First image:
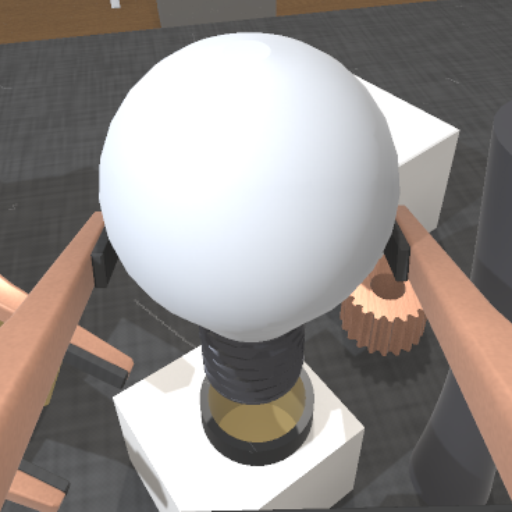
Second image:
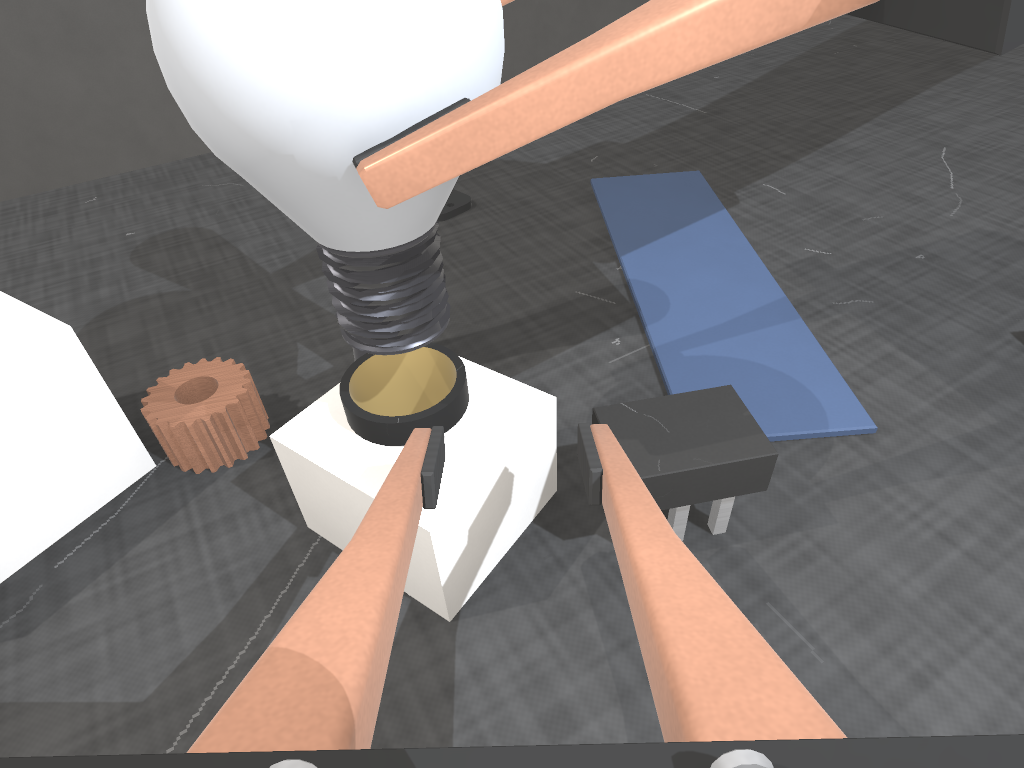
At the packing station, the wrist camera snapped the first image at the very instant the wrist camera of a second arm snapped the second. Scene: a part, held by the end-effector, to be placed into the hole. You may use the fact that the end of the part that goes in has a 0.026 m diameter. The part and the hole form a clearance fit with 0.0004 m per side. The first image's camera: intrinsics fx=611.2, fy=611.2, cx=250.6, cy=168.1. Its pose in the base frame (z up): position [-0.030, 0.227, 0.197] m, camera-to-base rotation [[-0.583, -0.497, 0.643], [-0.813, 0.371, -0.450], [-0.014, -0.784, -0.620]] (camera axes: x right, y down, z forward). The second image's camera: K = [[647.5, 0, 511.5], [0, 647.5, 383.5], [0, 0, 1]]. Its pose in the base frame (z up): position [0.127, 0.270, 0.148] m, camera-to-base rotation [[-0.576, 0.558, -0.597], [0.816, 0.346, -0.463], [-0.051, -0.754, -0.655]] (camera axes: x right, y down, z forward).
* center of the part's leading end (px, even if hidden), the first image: [253, 361]
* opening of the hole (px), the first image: [256, 394]
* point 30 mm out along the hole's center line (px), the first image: [255, 326]
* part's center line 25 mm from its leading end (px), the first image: [251, 297]
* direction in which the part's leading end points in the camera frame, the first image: [0.01, 0.78, 0.62]
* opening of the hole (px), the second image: [403, 379]
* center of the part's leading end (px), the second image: [396, 323]
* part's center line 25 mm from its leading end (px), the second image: [375, 224]
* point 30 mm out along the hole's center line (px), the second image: [380, 274]
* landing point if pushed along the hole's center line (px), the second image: [407, 379]
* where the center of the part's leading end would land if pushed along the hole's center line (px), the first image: [253, 398]
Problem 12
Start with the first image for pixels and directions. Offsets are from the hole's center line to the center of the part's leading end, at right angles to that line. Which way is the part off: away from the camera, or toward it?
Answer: toward
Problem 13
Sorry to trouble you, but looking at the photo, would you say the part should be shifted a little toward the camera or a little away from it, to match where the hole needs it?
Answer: away
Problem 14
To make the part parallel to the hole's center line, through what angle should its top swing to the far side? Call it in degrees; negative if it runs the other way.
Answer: 0.0
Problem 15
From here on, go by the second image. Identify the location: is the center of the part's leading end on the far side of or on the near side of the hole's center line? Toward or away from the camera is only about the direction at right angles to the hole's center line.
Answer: near side
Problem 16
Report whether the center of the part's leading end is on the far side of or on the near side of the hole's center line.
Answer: near side
